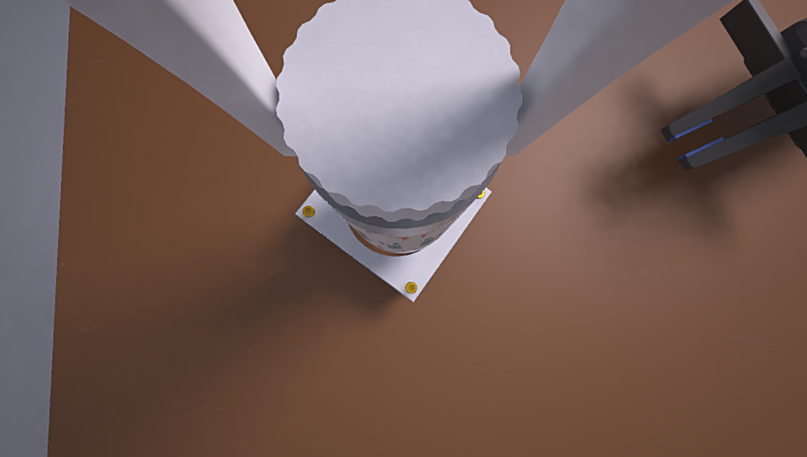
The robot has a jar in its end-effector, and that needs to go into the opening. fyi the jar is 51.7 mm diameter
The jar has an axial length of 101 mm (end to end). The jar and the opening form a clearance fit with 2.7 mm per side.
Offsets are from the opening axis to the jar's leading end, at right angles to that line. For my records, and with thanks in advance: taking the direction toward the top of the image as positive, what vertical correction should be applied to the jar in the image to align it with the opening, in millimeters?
+2.8 mm
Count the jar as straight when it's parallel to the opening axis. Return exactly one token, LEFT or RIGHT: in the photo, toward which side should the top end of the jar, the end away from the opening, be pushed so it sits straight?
RIGHT
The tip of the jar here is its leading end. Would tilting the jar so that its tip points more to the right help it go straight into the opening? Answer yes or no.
no
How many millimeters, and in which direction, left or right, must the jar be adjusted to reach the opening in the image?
1.9 mm, left
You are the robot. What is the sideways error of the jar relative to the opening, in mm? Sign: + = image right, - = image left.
+1.9 mm
